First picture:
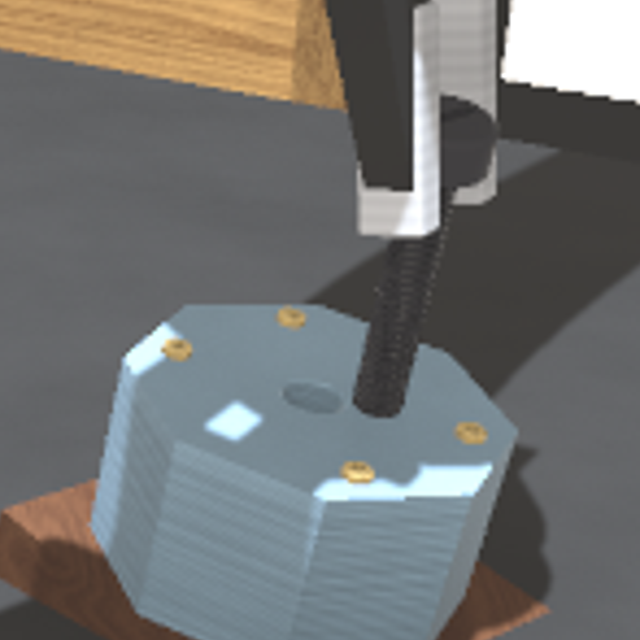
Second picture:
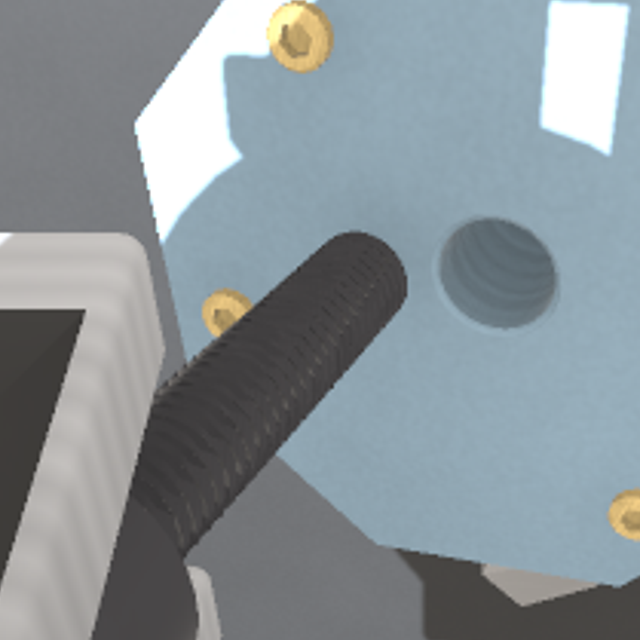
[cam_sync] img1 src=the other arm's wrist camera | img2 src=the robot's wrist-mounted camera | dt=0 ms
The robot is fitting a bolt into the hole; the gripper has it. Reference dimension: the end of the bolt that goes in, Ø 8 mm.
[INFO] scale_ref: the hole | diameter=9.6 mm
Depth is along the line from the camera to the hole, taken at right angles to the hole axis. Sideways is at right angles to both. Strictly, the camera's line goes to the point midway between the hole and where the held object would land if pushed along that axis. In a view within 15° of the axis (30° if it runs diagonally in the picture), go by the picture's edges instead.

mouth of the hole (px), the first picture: (313, 396)
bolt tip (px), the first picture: (377, 404)
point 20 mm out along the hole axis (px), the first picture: (343, 281)
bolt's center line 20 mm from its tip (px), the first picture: (403, 294)
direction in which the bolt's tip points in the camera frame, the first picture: [-0.11, 0.78, 0.62]
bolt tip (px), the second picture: (362, 277)
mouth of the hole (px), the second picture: (494, 278)
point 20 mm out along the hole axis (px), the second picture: (412, 421)
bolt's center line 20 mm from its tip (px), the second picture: (253, 386)
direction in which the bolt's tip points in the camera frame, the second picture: [0.31, -0.52, 0.80]
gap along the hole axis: 3 mm
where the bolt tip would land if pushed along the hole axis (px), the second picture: (374, 260)
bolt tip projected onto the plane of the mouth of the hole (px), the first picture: (372, 420)
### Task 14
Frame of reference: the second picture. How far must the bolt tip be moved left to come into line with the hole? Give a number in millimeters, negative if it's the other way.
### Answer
-9
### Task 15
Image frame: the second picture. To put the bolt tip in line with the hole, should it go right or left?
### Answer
right
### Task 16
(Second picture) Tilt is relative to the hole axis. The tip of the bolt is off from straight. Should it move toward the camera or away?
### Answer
toward
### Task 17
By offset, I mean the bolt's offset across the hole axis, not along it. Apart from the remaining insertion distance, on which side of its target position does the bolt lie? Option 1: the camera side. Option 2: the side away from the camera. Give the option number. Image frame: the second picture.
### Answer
2
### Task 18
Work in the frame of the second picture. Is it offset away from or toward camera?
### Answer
Away
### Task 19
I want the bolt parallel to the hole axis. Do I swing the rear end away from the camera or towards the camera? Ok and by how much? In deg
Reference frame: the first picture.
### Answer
7 deg away
